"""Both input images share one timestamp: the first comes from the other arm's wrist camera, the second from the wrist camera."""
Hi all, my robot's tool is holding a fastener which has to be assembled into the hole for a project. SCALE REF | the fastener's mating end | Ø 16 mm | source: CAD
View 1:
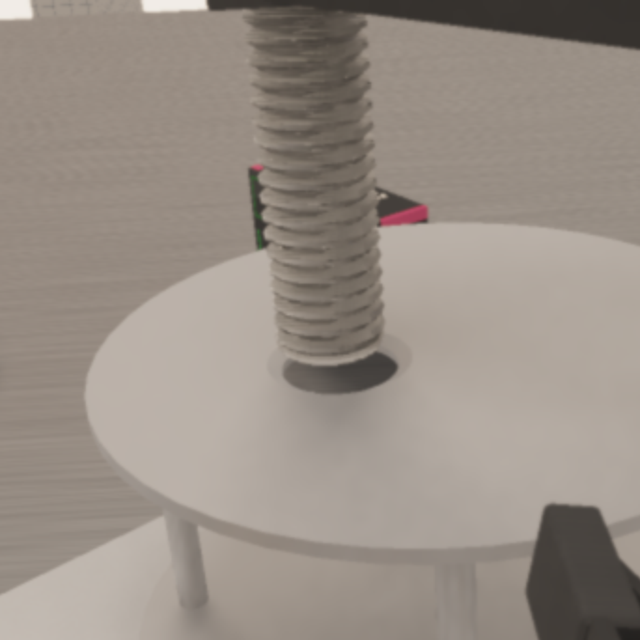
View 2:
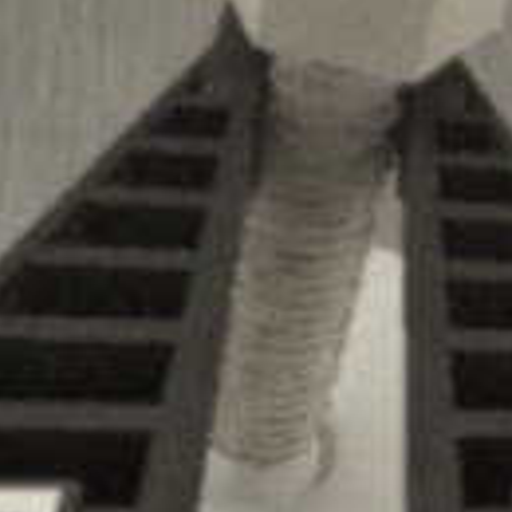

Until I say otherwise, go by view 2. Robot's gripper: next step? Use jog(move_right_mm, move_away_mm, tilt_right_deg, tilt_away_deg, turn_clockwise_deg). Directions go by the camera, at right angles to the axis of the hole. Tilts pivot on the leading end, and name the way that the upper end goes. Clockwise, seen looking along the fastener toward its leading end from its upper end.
jog(0.0, -1.1, 0, 0, 0)
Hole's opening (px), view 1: (339, 359)
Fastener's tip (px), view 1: (331, 341)
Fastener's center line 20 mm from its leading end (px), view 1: (320, 207)
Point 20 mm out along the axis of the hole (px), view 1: (329, 227)
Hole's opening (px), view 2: (257, 440)
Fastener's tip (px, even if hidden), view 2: (262, 420)
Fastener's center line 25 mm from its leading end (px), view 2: (291, 290)
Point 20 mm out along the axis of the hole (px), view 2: (280, 340)
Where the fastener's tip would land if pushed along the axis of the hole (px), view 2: (259, 433)
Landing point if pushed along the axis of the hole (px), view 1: (332, 358)
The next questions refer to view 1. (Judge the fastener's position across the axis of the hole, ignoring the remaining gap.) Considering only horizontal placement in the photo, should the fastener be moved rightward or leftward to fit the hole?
It should be moved rightward.
